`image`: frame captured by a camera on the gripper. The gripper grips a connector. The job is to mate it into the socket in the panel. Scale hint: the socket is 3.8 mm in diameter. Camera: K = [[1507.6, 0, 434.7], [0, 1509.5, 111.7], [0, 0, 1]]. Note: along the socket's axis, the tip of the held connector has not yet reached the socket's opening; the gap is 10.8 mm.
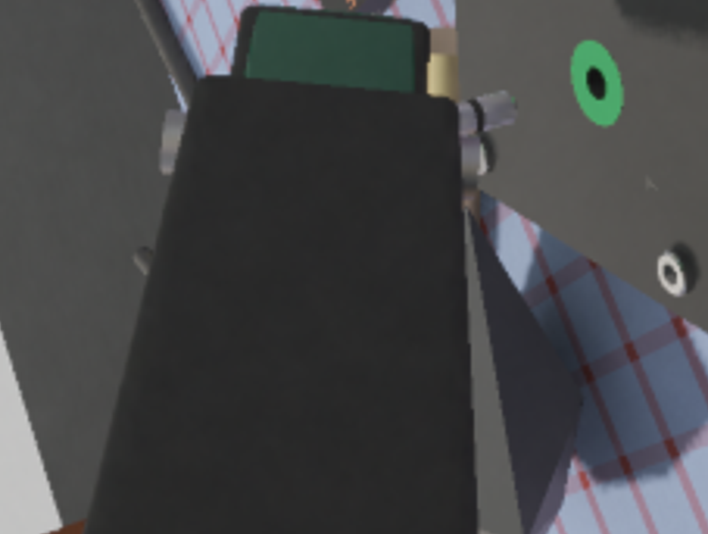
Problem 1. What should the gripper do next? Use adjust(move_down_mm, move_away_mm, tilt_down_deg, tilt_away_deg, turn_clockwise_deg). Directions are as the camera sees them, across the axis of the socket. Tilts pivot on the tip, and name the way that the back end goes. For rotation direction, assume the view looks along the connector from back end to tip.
adjust(0.0, -0.1, 0, 0, 0)
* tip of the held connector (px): (510, 106)
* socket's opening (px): (596, 83)
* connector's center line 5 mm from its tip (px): (469, 117)
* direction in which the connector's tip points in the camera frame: [0.87, -0.23, 0.44]
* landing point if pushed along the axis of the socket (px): (596, 82)
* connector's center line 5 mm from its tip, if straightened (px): (469, 117)
